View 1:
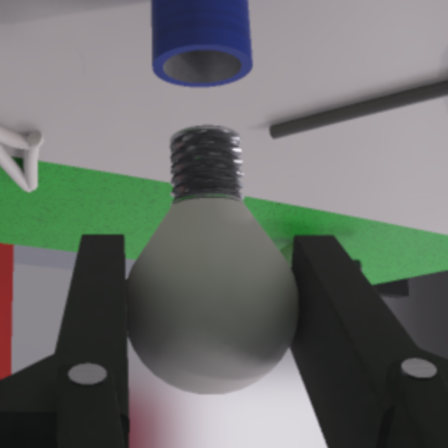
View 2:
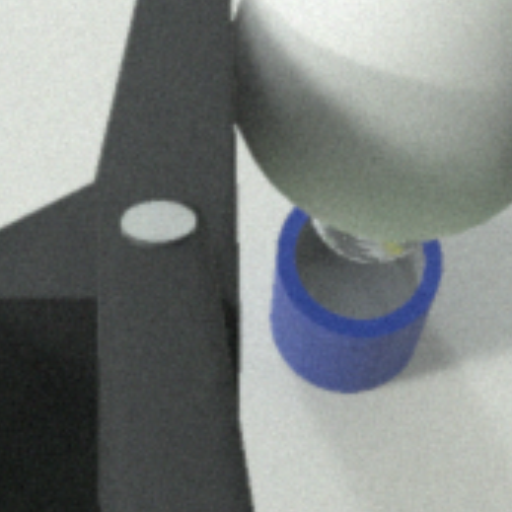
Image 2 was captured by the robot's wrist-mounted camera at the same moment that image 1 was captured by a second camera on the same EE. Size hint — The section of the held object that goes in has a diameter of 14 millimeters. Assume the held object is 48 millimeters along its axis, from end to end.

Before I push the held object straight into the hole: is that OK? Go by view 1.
Yes. It's lined up and straight, so push it straight in.
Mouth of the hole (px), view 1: (202, 67)
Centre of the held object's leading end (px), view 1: (205, 137)
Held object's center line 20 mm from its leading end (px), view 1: (208, 239)
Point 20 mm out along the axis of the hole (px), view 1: (206, 163)
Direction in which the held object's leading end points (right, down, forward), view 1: [-0.01, -0.98, 0.19]
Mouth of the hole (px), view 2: (359, 256)
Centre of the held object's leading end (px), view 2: (370, 206)
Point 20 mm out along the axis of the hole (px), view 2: (374, 188)
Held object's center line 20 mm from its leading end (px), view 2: (386, 126)
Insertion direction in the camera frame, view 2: [0.00, 0.51, 0.86]
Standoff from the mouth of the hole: 15 mm
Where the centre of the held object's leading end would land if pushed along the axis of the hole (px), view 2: (359, 255)
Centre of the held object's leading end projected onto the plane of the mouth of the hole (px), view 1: (202, 67)
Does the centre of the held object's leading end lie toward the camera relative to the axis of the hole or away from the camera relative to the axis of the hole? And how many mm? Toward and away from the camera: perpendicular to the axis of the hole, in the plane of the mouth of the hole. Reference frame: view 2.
0 mm
